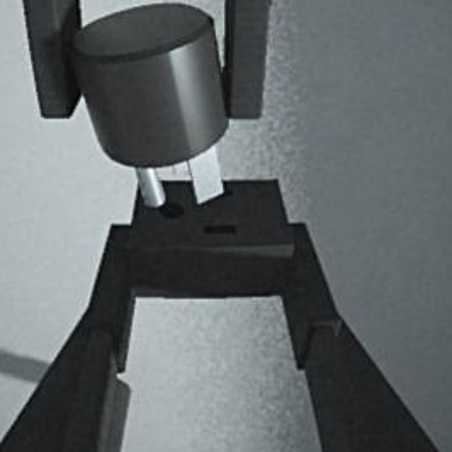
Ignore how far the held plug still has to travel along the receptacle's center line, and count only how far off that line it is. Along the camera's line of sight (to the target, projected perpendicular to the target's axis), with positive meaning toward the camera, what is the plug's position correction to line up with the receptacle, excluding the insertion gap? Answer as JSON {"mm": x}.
{"mm": 3.0}

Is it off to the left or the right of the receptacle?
left

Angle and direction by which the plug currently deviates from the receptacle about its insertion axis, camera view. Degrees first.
25.8° counterclockwise

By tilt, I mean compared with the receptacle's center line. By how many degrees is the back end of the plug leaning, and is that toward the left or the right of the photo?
9.8°, toward the left.
